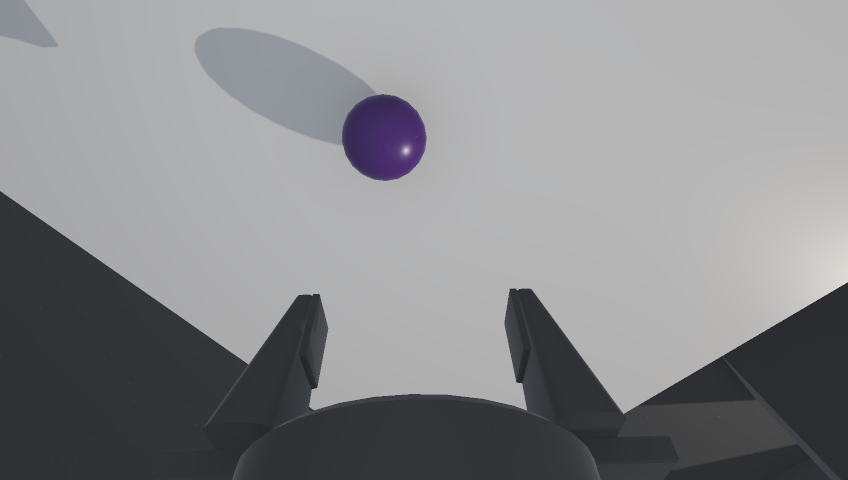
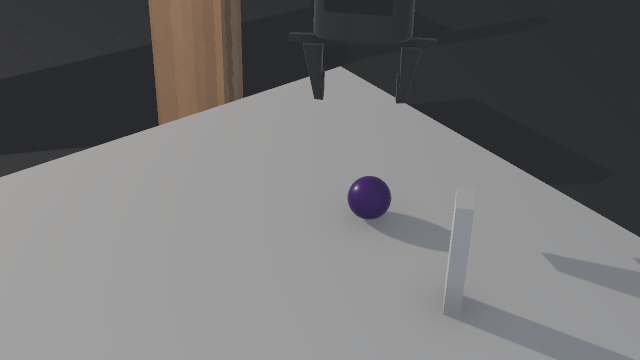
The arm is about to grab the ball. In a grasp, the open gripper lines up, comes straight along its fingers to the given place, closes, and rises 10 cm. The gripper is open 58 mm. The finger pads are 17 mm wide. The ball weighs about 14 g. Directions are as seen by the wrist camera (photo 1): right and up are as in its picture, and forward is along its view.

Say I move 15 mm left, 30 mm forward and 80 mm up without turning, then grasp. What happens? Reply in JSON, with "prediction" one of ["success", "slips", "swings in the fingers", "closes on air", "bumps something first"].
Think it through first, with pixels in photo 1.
Open fingertips: (304, 92) and (454, 88)
Their height above the table: 24 mm
Way in: clear.
The fingers overlap it by 11 mm from their tips.
They meet a corner or a slope.
That's too steep for friction to hold.
Answer: {"prediction": "slips"}
